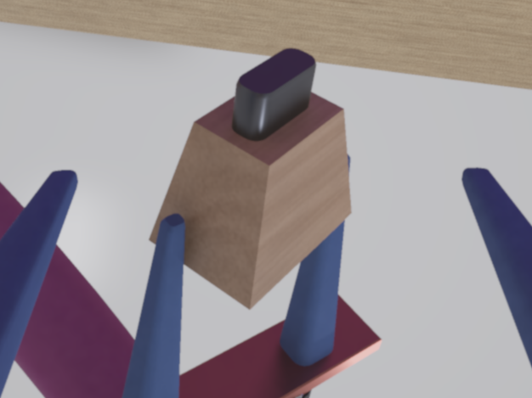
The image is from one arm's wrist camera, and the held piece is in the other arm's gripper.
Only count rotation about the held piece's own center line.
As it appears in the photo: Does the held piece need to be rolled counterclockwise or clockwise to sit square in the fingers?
clockwise

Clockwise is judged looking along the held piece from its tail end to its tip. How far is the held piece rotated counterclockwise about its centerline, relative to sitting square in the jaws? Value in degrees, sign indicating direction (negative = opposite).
-16

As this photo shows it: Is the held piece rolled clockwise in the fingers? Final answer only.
no
